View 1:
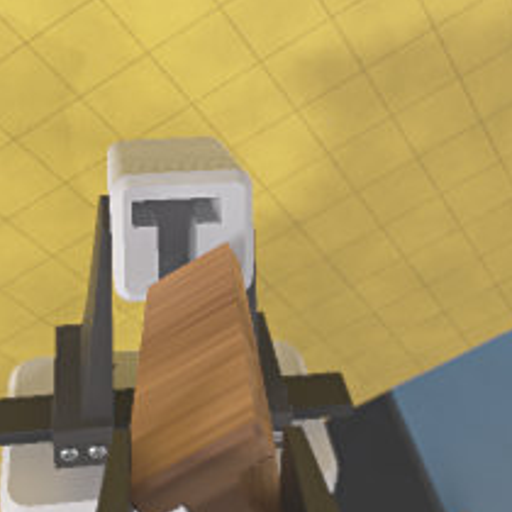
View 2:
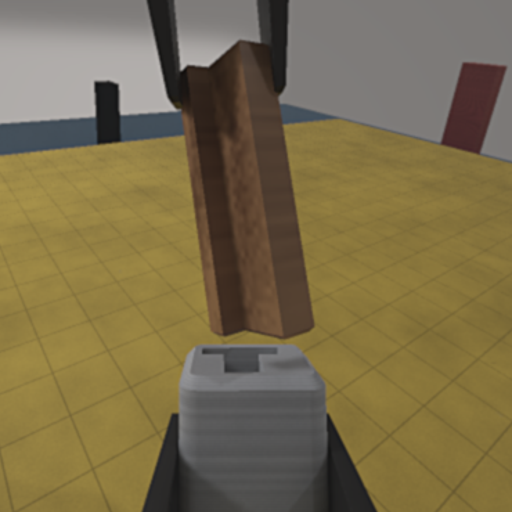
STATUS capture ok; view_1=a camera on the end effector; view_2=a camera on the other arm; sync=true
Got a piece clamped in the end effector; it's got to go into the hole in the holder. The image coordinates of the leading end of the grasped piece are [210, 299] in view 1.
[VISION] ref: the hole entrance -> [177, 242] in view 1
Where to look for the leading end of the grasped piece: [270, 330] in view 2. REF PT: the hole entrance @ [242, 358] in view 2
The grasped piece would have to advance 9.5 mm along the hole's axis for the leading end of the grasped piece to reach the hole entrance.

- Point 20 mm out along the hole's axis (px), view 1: [189, 276]
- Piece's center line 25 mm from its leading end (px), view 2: [255, 225]
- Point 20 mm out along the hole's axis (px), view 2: [241, 280]
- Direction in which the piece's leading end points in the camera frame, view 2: [0.14, 0.99, -0.10]
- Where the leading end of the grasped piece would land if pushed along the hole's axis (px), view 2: [271, 372]
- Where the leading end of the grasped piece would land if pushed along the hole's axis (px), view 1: [204, 282]

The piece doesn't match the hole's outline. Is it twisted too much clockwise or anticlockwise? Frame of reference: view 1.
anticlockwise

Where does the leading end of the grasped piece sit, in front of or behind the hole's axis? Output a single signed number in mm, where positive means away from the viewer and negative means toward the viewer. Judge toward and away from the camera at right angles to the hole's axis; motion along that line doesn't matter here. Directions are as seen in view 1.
11.8

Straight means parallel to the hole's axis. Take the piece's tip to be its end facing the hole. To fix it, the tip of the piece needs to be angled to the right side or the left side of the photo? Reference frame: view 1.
It needs to be angled to the left side.

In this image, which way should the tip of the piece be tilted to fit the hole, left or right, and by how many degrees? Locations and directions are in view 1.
Left, 7.5 degrees

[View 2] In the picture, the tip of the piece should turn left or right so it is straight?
left
